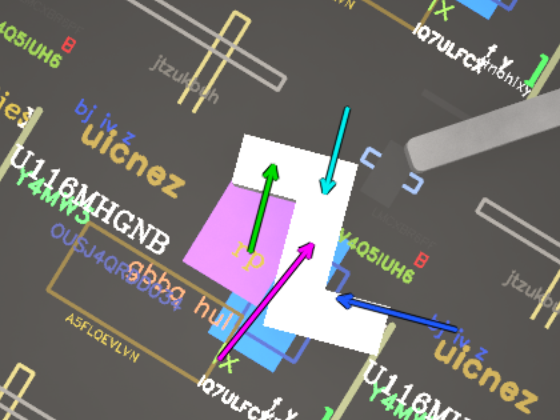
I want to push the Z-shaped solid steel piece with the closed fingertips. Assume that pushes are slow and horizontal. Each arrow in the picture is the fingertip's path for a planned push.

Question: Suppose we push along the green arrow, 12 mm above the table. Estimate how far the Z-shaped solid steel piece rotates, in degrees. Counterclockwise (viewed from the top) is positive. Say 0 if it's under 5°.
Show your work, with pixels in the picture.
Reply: The push goes from (250, 251) to (273, 166).
In the picture, it goes mostly up.
The center of mass is at (310, 245).
The push's line passes left of the center of mass.
Pushing up, left of the center of mass, turns it clockwise.
Answer: -18
